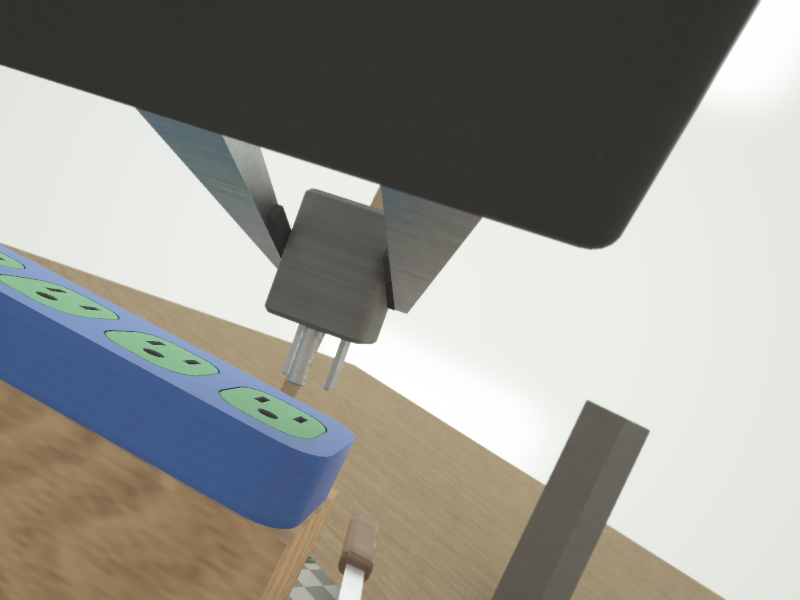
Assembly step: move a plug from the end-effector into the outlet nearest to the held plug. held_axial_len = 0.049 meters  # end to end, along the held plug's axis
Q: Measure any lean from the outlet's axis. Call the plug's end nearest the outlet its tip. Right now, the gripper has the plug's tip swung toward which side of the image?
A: Right
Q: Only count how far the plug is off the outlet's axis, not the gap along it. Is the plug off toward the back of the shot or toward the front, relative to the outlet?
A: Toward the front
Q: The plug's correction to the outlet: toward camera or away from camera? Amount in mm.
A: Away from camera, 4.8 mm.
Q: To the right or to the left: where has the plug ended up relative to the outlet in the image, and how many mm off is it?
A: To the right, 3.2 mm
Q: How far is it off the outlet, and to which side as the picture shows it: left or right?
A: 3.2 mm to the right
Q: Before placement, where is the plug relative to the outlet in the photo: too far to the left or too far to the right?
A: It's too far to the right.
